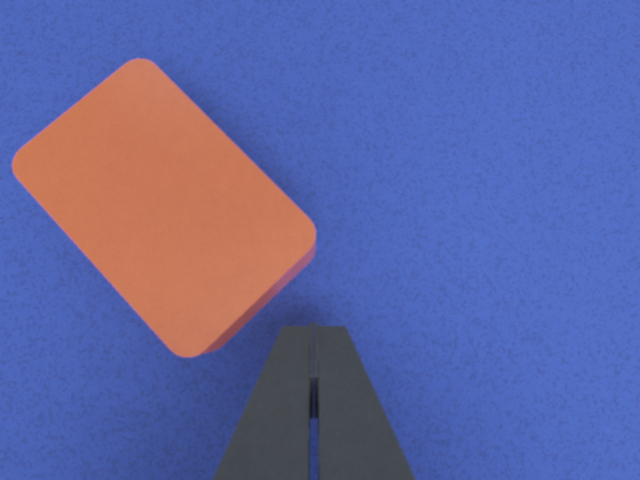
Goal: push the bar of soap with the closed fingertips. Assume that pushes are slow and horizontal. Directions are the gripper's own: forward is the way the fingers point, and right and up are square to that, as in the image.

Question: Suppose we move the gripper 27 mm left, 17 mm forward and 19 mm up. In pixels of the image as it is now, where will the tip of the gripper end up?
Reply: (222, 253)

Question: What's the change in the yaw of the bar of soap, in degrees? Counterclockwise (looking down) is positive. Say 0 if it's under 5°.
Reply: 0

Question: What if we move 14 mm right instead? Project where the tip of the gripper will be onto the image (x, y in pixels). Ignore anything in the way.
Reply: (362, 342)
